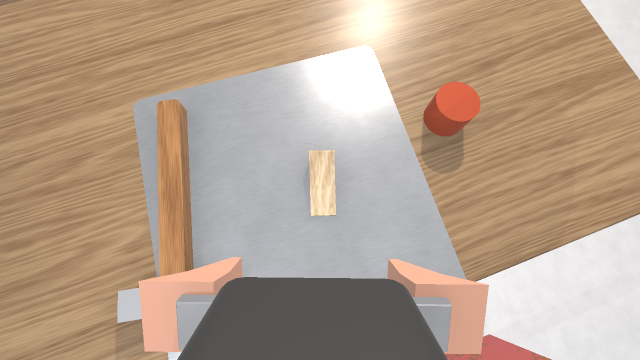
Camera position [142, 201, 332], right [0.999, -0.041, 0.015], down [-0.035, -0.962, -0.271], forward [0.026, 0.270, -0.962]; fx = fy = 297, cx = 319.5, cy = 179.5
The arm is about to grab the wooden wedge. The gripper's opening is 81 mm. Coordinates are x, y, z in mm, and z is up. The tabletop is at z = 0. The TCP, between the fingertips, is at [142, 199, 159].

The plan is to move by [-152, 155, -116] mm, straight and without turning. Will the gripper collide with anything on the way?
No.

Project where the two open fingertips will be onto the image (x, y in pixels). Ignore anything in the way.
[127, 119] and [204, 120]
